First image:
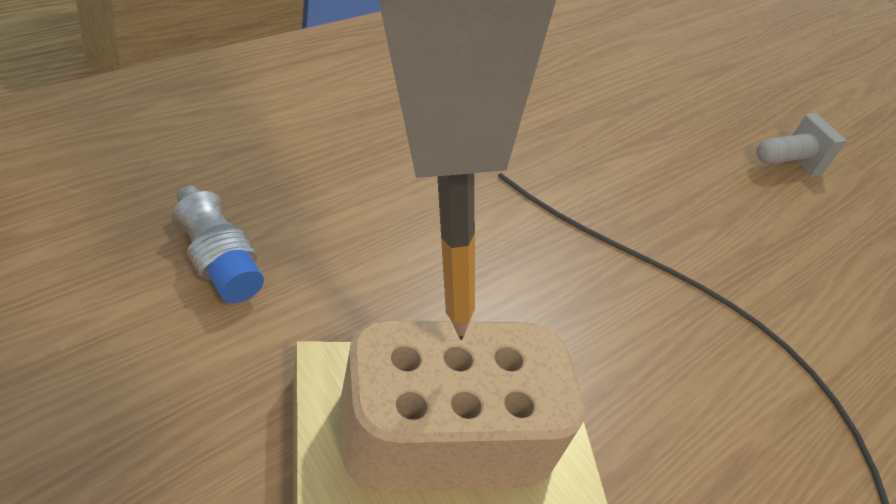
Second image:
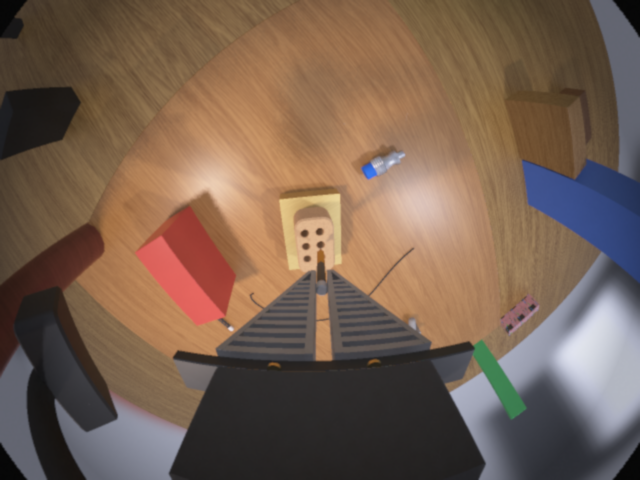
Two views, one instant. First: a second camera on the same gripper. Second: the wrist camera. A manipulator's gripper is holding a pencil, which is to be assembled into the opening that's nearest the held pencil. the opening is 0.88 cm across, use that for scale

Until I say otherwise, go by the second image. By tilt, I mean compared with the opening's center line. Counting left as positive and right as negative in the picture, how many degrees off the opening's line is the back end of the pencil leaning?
3°
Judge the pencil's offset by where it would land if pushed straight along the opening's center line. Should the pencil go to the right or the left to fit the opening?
It should go to the right.
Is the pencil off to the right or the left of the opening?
It's off to the left.
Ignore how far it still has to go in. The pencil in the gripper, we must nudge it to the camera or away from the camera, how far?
Away from the camera, 2.2 mm.
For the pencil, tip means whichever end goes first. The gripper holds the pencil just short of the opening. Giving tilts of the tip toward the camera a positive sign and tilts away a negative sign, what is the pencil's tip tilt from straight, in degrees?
-15°
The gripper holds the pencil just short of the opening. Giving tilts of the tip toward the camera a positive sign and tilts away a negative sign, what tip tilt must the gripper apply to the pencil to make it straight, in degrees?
+15°
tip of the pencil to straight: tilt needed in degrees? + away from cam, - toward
-15°
